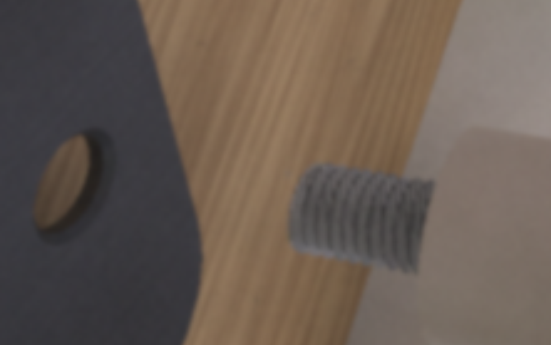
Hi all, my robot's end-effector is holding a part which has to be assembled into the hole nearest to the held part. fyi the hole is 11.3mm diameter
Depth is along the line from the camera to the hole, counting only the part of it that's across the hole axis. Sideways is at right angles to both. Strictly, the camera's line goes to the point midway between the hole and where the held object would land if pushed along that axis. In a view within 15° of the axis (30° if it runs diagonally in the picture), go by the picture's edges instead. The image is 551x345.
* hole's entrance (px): [76, 185]
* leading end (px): [306, 205]
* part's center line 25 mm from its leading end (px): [509, 241]
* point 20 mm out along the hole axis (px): [214, 226]
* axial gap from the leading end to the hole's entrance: 29.2 mm
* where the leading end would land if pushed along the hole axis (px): [104, 149]
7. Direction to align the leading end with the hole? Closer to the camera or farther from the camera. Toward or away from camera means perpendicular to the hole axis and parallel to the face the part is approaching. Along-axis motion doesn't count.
closer
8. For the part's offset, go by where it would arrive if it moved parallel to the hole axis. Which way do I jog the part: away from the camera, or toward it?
toward
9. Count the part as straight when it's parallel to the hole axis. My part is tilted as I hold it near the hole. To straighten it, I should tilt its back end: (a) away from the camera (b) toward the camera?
b
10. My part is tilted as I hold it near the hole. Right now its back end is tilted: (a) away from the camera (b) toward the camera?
a
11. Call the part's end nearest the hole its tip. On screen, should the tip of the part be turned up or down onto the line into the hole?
up
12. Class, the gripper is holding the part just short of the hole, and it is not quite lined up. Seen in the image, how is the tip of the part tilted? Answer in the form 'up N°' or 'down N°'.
down 4.5°
